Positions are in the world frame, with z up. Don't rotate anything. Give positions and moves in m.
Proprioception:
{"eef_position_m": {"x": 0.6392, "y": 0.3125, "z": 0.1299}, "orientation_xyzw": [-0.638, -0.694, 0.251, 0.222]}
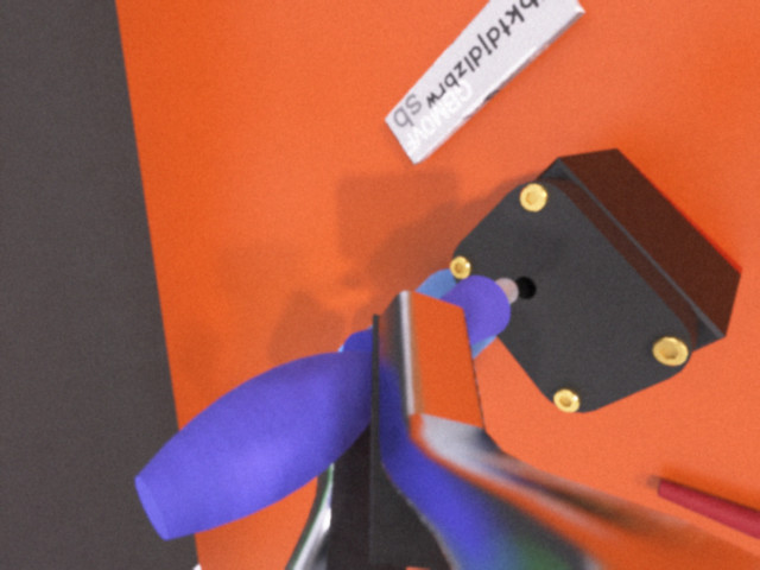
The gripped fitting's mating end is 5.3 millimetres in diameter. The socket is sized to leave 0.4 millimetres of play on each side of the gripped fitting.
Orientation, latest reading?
[-0.638, -0.694, 0.251, 0.222]
